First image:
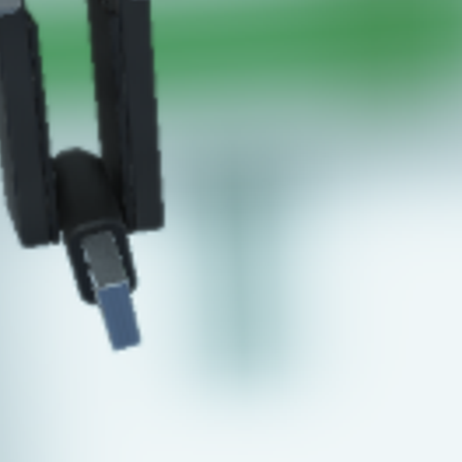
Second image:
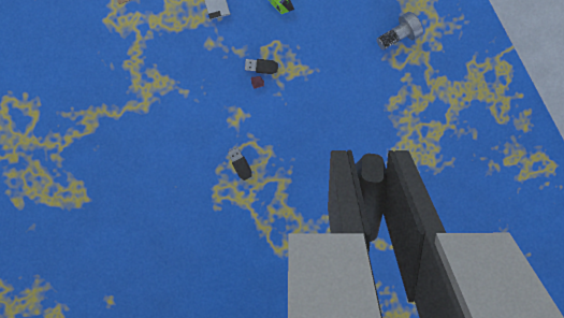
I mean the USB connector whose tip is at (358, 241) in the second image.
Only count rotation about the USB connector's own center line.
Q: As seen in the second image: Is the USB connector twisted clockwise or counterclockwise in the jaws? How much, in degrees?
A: clockwise, 9 deg
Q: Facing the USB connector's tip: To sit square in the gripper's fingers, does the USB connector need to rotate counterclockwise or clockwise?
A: clockwise
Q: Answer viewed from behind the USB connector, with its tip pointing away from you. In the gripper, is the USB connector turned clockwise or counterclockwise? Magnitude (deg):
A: clockwise, 9 deg
